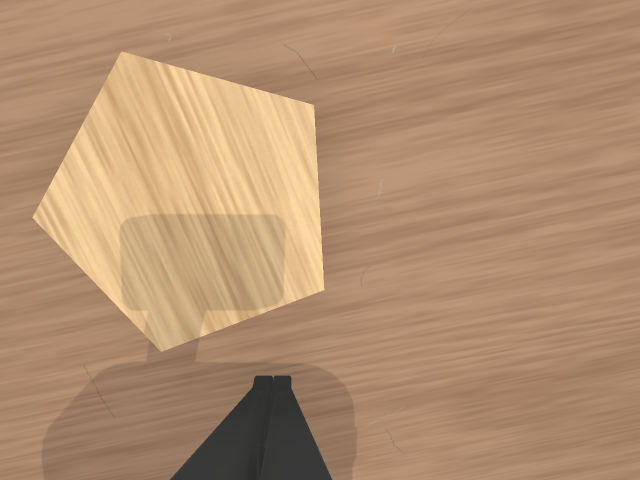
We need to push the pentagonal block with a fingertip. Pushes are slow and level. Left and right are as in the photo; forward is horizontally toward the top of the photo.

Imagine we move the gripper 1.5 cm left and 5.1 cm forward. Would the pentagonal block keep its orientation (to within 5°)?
Yes.

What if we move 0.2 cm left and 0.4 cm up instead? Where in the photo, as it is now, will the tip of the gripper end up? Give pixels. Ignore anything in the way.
(265, 400)
